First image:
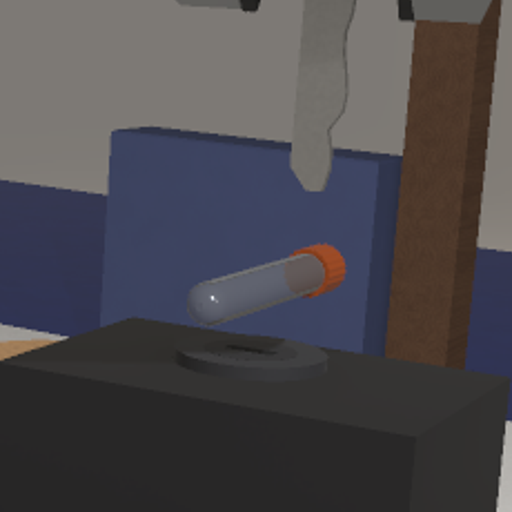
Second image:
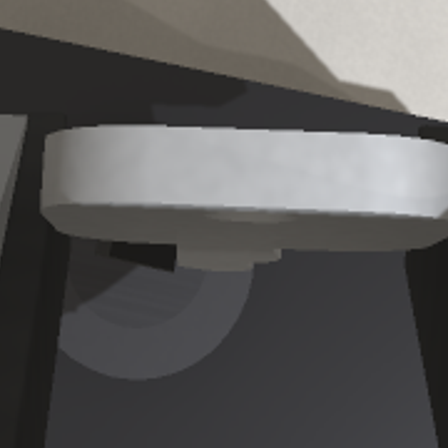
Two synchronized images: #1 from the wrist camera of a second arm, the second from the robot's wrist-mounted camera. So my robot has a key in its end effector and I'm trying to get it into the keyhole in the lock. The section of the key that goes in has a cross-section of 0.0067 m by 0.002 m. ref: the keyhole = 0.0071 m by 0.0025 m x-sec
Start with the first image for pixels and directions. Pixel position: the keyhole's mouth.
(250,350)

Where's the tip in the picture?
(314,190)

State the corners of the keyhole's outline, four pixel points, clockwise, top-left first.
(222,347), (230,344), (278,352), (271,355)

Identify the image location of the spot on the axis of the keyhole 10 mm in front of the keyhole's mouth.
(256,277)

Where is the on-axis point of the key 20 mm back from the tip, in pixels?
(328,35)

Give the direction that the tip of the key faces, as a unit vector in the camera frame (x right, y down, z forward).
[-0.07, 0.99, 0.15]

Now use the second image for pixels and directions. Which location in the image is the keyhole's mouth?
(136,249)

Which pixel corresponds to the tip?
(225,256)

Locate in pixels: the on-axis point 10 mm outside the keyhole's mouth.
(133,248)

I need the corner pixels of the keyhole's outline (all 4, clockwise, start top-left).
(100,225), (179,243), (173,273), (94,255)

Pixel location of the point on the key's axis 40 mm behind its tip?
(250,181)

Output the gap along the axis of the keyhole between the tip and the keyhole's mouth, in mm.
22.3 mm

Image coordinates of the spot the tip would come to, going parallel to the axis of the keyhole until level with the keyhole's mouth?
(216,257)

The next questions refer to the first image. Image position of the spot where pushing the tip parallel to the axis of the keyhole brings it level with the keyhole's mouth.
(301,357)

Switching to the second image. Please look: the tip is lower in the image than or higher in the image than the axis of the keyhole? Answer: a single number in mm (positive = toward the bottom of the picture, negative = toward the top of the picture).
0.6

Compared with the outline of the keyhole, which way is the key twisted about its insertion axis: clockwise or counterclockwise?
It's twisted counterclockwise.

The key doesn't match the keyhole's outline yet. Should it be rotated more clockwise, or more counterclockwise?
It should be rotated more clockwise.

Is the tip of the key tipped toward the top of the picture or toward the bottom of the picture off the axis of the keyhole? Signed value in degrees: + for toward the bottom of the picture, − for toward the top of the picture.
4

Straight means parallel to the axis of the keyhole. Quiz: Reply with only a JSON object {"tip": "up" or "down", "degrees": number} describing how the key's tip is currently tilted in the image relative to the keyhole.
{"tip": "down", "degrees": 4}
